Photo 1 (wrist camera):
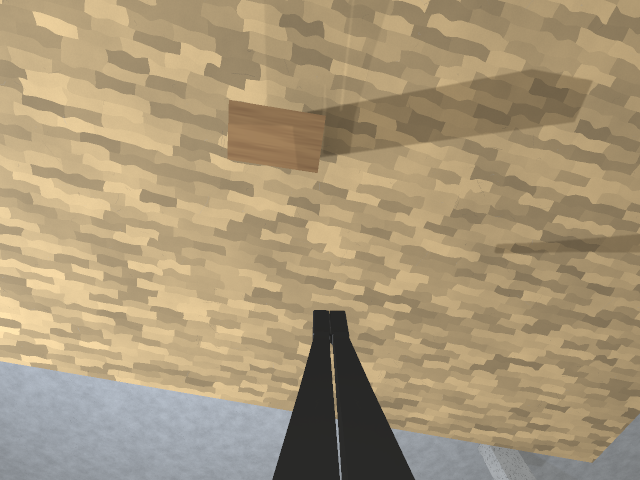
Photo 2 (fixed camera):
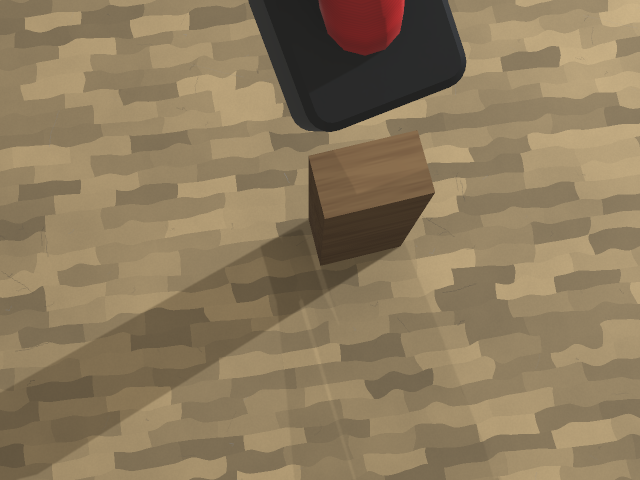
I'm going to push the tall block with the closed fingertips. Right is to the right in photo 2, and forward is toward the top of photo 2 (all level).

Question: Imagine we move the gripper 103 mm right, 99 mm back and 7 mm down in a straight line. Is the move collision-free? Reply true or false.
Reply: false
